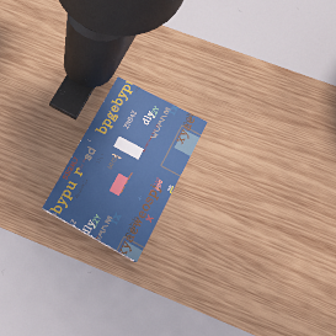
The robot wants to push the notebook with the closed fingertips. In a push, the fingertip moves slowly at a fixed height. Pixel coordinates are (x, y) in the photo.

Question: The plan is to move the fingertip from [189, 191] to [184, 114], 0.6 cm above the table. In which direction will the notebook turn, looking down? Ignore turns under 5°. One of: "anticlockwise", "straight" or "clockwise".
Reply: anticlockwise
